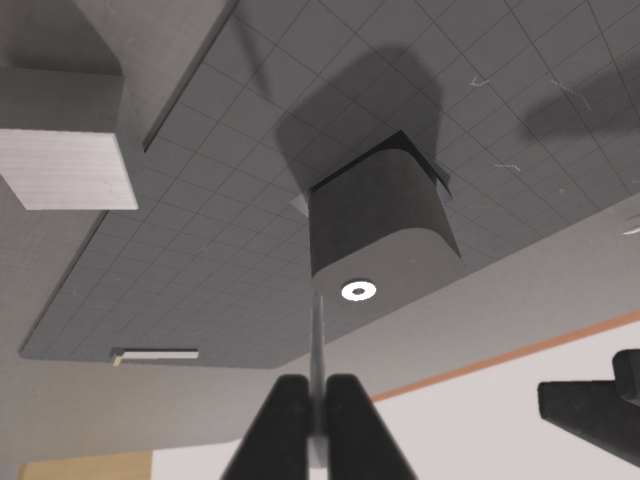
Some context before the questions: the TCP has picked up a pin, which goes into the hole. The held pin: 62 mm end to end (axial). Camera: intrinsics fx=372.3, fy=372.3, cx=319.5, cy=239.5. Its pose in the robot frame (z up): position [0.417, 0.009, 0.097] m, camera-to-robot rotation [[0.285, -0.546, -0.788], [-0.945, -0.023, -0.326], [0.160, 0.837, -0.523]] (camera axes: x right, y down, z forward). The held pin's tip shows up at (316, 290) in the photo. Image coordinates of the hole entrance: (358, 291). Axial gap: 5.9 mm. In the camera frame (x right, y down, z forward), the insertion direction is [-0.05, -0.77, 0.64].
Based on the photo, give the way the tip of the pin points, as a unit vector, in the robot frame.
[-0.56, -0.29, -0.78]
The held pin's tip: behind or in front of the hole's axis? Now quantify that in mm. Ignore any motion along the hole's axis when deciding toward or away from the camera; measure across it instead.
in front, 13 mm
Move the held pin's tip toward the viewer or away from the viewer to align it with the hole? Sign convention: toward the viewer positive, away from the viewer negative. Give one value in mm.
-13
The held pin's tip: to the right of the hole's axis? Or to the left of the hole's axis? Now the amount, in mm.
left, 14 mm
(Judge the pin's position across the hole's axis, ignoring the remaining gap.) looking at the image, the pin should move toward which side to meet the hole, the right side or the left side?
the right side
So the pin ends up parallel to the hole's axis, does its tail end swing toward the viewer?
no
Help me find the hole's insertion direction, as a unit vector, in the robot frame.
[-0.10, -0.14, -0.98]
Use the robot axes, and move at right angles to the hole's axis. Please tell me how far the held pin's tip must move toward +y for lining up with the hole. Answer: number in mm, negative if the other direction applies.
-18
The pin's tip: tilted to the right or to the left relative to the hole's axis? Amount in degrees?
left, 1°
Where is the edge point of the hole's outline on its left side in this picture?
(351, 292)
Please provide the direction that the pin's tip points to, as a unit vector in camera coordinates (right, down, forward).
[-0.01, -0.34, 0.94]
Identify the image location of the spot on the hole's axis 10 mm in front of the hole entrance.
(362, 315)
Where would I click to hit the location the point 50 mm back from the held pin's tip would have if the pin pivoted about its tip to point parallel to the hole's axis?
(326, 463)
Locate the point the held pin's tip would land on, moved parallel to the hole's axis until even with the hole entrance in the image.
(316, 275)
